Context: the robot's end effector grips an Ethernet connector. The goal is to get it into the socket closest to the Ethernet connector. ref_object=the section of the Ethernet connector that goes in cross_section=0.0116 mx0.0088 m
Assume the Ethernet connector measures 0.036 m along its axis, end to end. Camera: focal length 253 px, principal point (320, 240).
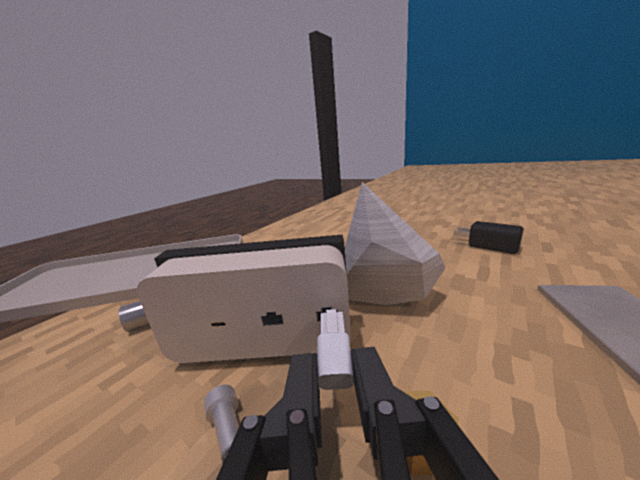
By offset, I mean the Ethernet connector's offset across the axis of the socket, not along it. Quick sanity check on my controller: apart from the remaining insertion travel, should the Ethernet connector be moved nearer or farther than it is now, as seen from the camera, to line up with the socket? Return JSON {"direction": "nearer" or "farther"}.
{"direction": "farther"}
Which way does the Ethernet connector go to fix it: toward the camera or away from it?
Away from the camera, 2.5 mm.
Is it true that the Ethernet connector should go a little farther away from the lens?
Yes
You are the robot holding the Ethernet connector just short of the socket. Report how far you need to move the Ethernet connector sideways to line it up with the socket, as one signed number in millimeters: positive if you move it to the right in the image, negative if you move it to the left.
-2.6 mm
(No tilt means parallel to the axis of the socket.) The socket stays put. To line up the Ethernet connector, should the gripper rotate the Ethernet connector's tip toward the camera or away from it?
Rotate the tip 9° away from the camera.
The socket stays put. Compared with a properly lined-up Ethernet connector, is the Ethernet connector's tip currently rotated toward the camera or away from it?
The tip is rotated 9° toward the camera.
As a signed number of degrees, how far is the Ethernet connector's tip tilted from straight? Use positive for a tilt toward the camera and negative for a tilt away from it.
+9°
